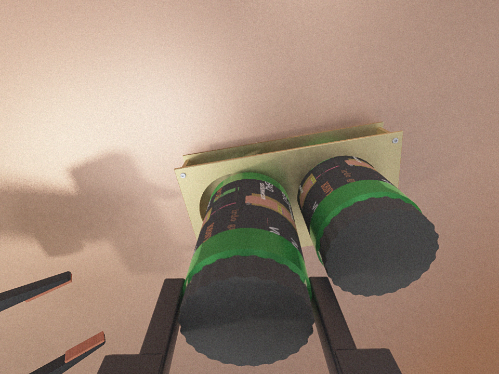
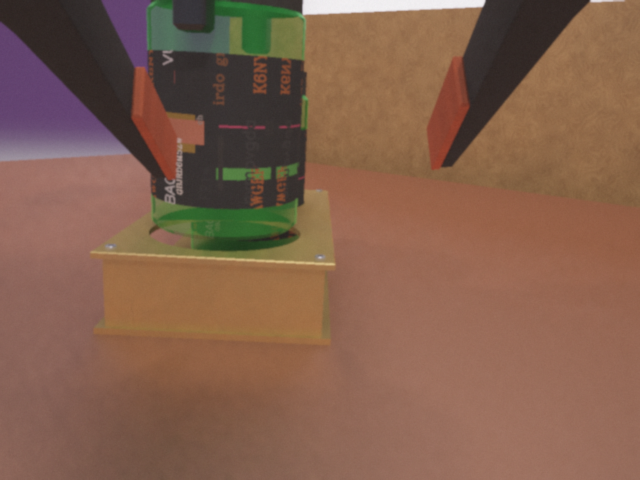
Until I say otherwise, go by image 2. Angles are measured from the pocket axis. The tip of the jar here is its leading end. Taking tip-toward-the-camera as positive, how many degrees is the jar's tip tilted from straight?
-1.9 degrees
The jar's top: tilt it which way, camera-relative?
Away from the camera.
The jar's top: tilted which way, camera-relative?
Toward the camera.
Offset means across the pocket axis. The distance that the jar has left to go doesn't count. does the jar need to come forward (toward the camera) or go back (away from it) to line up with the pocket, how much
forward, 8 mm
